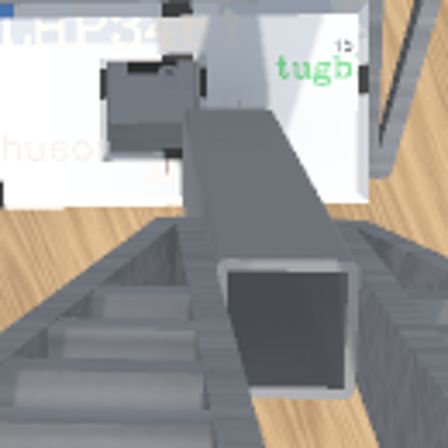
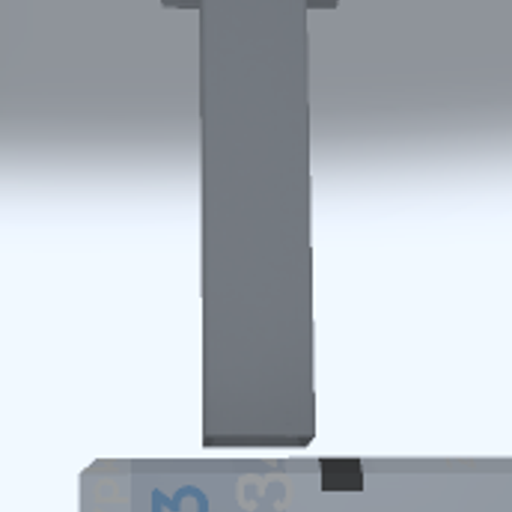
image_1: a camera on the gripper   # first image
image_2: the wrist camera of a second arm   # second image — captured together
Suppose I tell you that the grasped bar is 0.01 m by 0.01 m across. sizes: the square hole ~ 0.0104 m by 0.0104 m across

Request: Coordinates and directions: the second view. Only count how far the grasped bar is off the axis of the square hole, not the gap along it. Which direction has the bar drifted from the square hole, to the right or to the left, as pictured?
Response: It has drifted to the left.
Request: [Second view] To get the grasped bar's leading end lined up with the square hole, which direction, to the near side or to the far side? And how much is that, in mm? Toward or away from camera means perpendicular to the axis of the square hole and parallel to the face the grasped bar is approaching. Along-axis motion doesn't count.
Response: near side, 3.7 mm
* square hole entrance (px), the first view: (153, 107)
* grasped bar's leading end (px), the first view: (227, 153)
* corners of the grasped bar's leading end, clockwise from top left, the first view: (183, 107), (274, 109), (271, 199), (180, 197)
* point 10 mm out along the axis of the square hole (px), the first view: (155, 123)
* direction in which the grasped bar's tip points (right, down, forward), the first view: [-0.02, -0.14, 0.99]
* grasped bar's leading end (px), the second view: (257, 442)
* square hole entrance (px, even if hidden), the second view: (351, 469)
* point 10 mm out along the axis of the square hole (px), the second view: (348, 359)
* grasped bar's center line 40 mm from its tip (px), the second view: (251, 34)
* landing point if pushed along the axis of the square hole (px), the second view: (258, 474)
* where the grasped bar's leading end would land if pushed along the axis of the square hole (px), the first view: (225, 148)
